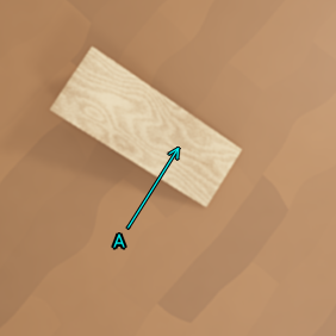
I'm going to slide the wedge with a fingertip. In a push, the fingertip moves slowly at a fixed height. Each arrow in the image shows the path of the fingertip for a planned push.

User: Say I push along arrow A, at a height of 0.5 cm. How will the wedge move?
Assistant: It slides, and turns counterclockwise by about 30° (seen from above).
